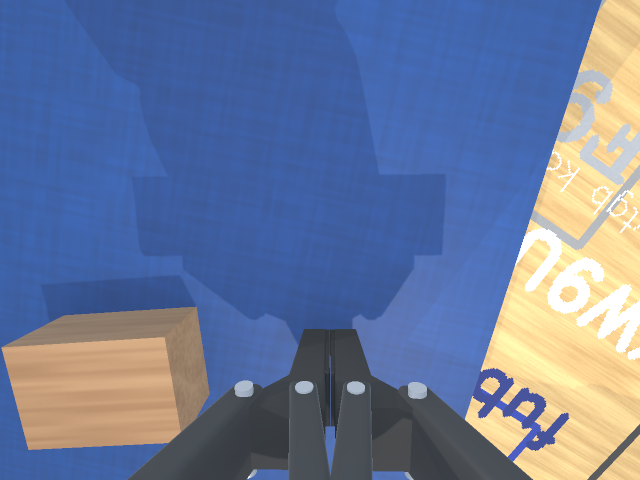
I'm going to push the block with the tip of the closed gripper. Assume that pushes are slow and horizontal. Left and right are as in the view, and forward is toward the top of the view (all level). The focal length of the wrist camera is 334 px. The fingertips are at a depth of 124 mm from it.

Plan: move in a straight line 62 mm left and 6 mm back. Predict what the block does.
It slides along with almost no turn.

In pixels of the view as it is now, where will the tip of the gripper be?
[165, 362]

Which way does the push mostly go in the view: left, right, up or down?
left

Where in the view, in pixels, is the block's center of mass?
[118, 373]
